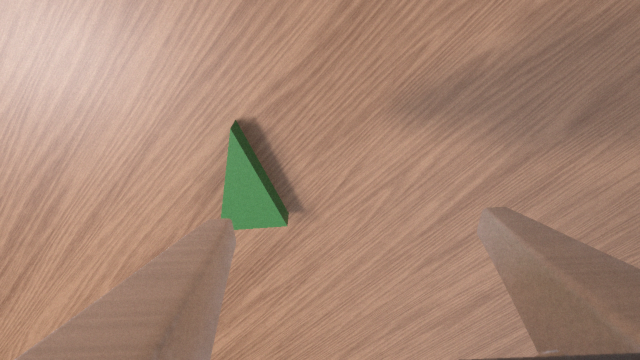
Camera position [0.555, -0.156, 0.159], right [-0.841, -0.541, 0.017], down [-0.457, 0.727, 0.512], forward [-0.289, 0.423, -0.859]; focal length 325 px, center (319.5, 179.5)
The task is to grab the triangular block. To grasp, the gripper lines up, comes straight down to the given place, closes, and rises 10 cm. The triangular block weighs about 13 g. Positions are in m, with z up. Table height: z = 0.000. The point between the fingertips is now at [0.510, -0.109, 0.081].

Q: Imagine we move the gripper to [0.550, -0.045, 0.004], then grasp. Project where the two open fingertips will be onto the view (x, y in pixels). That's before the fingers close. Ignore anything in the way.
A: [148, 188] and [282, 183]

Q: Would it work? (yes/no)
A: yes
